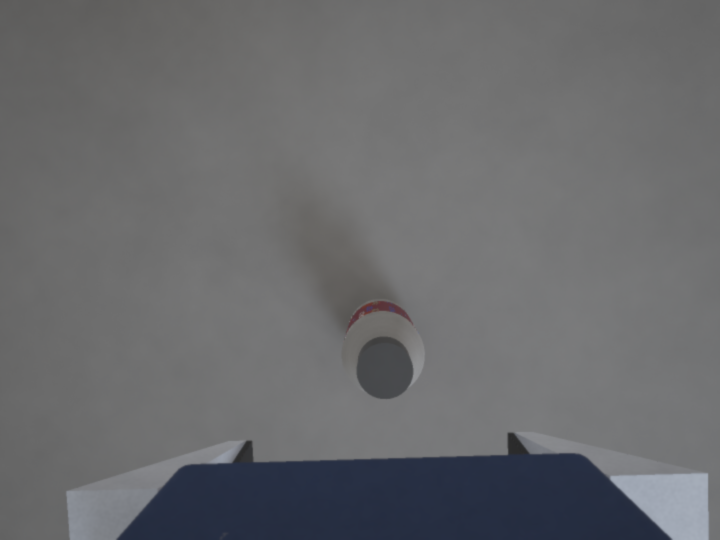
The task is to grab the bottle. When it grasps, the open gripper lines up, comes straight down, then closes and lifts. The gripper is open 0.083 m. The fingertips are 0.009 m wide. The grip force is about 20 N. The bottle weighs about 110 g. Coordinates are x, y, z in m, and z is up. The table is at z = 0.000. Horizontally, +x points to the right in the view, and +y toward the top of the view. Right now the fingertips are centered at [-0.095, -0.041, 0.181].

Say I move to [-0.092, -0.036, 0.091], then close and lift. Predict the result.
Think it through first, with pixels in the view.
Open fingertips: [304, 365] and [460, 359]
Their height above the table: 0.091 m
Way in: clear.
The fingers overlap it by 0.018 m from their tips.
Width at the pads: 0.027 m
Once gripped, the pads press on it head-on.
Weight: about 110 g
Center of mass: [381, 344], 0.001 m horizontally from the middle of where it's gripped
The pads can hold that.
Answer: It's held firmly, and lifts cleanly.

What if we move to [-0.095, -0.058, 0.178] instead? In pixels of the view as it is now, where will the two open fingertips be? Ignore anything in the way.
[256, 497] and [503, 490]

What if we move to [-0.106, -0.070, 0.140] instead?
[254, 474] and [449, 468]
